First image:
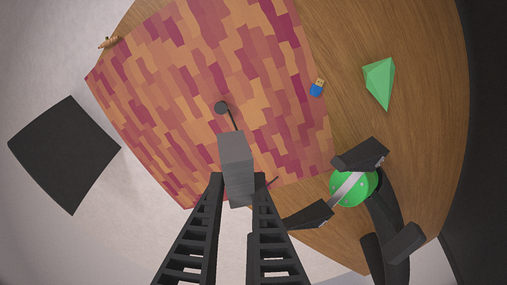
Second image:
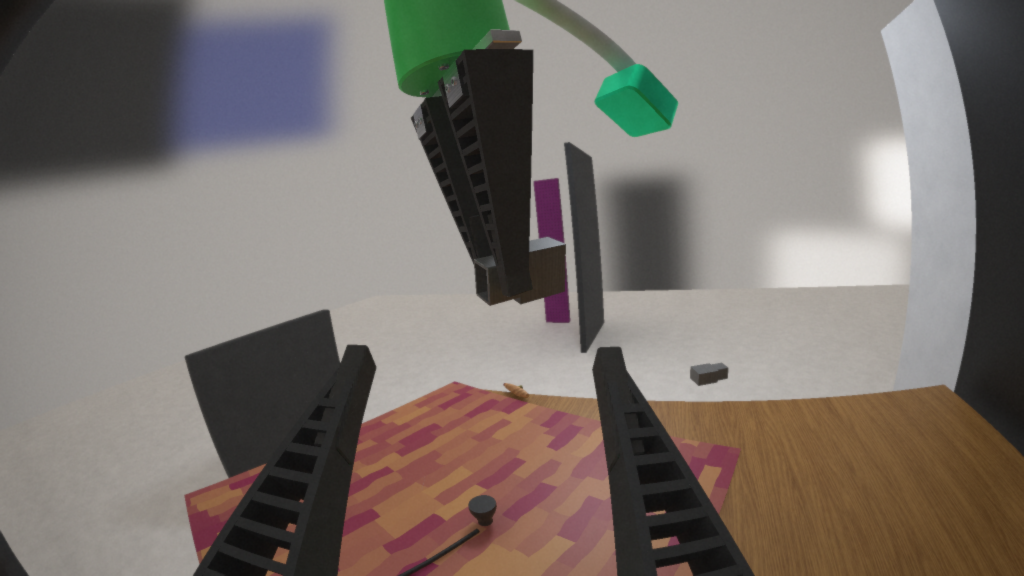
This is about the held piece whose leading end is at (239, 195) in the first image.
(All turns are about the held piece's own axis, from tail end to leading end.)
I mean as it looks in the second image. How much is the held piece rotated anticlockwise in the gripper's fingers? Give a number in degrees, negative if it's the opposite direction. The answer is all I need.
-14
